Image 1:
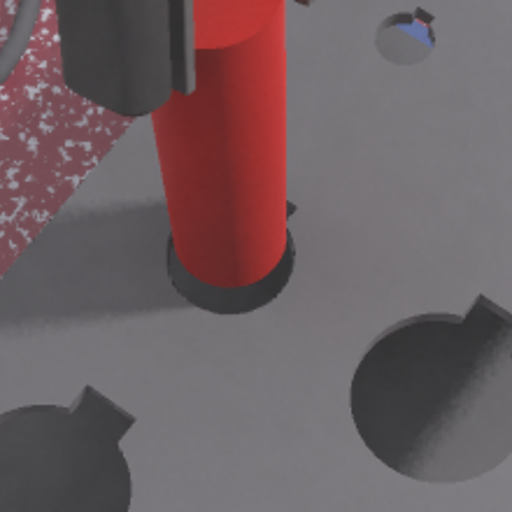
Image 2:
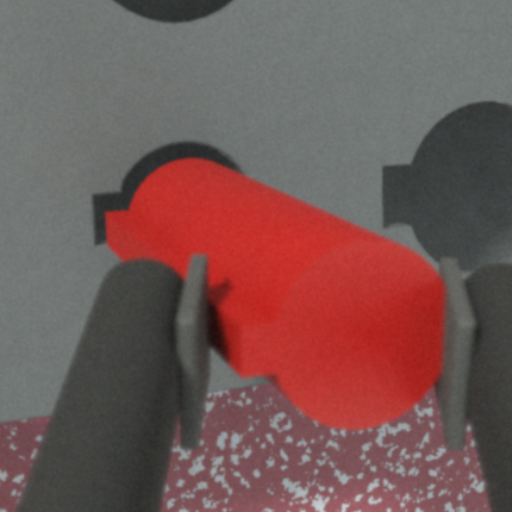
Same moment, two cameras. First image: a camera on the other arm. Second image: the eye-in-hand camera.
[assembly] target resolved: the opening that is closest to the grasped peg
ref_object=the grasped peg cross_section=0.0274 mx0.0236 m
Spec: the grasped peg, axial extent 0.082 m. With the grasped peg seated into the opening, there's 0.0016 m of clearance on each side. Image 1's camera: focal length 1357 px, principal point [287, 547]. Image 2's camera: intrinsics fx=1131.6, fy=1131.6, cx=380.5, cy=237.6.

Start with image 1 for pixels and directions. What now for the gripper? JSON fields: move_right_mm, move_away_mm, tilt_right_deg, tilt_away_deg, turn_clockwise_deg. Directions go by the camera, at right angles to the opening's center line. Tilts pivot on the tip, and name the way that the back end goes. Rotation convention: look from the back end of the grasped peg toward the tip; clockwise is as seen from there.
{"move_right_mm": -0.4, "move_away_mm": -0.9, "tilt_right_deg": 0, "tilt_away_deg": 0, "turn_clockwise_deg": 0}
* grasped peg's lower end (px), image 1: [230, 235]
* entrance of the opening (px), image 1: [230, 255]
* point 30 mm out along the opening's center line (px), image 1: [223, 184]
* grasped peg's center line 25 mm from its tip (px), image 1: [224, 173]
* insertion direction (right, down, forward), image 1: [0.00, 0.25, 0.97]
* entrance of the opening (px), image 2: [186, 213]
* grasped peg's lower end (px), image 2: [191, 221]
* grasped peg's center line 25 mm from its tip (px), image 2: [230, 247]
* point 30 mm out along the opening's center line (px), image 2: [232, 242]
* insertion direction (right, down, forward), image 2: [-0.41, -0.18, 0.89]
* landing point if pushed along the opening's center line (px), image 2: [182, 215]
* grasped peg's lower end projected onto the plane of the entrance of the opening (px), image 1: [231, 251]
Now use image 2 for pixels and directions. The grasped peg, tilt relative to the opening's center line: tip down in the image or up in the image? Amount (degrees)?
0 degrees
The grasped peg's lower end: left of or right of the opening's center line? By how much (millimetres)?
1.0 mm left
